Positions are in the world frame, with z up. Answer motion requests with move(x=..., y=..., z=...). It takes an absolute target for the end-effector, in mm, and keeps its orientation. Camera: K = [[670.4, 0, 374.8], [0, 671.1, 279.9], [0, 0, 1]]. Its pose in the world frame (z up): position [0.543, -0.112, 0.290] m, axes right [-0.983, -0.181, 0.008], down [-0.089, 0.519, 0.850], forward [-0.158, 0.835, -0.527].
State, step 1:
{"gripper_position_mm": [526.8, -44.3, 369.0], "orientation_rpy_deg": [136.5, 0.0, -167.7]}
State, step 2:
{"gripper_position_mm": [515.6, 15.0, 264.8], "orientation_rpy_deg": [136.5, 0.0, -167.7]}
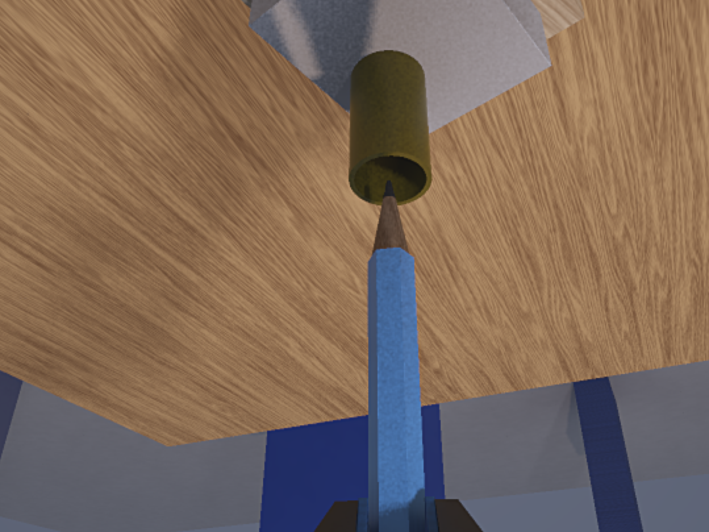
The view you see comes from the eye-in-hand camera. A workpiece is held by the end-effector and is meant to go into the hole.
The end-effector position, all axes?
[515.6, 15.0, 264.8]
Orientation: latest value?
[136.5, 0.0, -167.7]
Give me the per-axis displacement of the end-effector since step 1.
[-11.2, 59.3, -104.2]
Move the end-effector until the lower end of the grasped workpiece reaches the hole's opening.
move(x=514.4, y=18.6, z=261.2)
